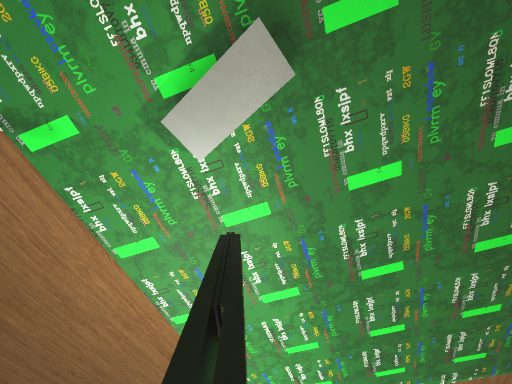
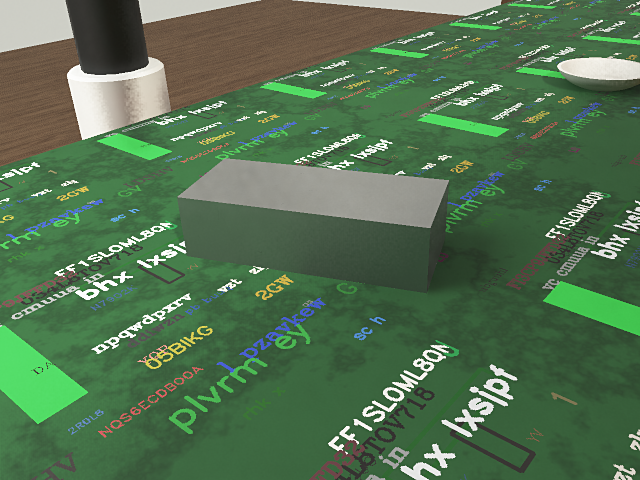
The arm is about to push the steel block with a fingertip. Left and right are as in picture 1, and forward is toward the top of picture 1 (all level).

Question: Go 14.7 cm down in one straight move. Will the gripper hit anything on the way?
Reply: No
